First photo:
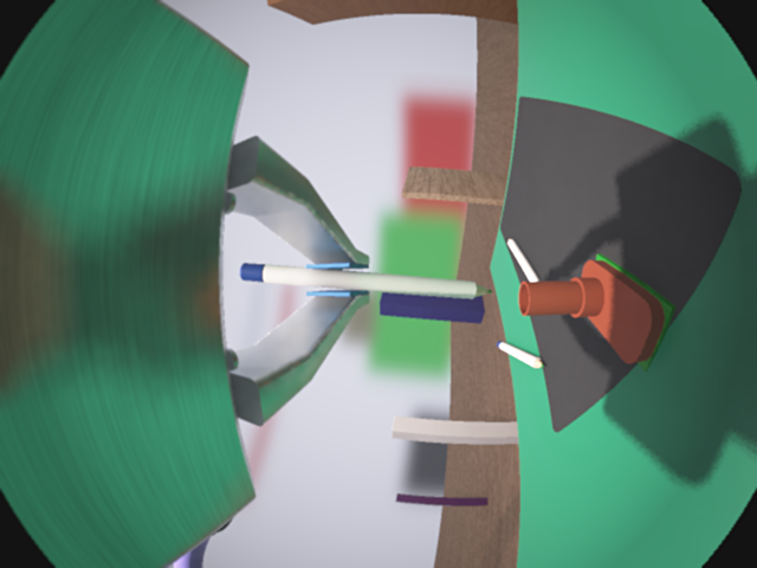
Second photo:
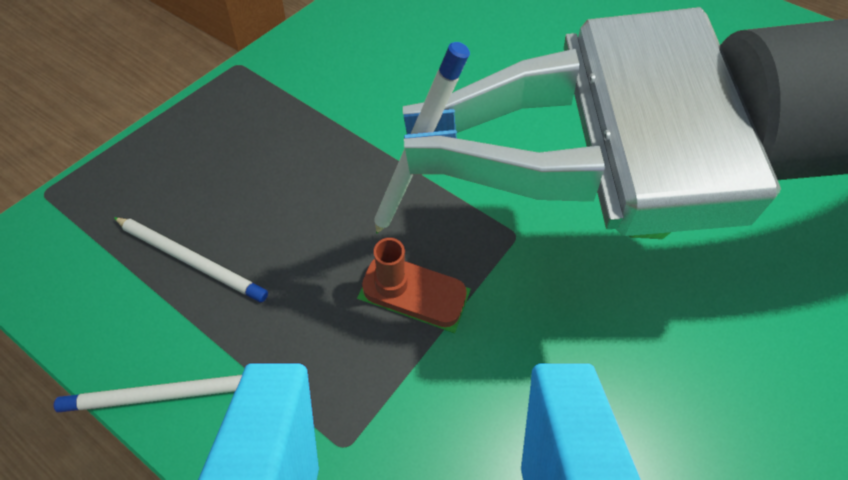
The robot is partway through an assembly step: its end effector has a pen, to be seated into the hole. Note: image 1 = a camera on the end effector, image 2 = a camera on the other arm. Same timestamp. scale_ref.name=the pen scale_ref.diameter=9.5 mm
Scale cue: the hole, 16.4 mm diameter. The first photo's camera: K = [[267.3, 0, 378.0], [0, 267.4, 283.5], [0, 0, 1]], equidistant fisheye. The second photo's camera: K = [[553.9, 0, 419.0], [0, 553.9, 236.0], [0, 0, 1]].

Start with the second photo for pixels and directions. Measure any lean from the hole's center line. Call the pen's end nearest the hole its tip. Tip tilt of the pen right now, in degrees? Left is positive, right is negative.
+18°
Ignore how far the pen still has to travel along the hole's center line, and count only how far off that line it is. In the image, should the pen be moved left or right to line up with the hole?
Right
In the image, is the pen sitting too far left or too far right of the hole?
Left
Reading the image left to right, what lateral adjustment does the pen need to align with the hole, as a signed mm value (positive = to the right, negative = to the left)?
+6.6 mm
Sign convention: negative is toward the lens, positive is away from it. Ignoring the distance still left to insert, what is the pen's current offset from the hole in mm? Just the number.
4.2
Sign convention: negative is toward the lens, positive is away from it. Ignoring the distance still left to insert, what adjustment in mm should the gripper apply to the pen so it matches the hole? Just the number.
-4.2
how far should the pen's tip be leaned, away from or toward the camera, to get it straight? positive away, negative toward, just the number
+4°
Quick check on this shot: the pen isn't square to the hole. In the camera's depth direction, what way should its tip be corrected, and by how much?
Away from the camera, 4°
